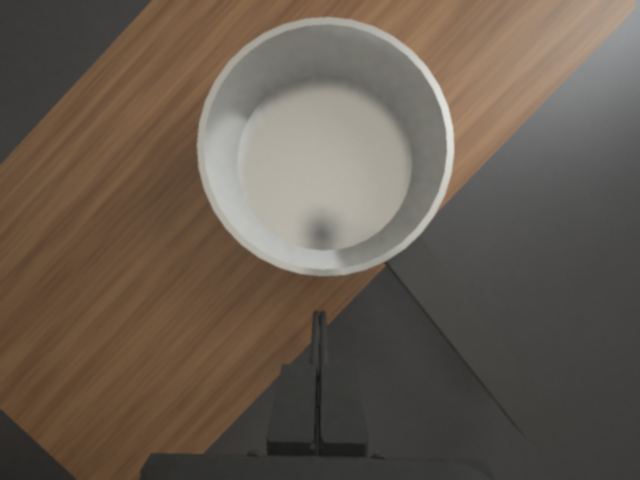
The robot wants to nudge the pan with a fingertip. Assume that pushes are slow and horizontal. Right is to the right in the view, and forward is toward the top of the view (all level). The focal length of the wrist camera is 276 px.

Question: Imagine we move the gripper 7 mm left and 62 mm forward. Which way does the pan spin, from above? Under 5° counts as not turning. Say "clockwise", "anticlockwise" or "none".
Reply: clockwise
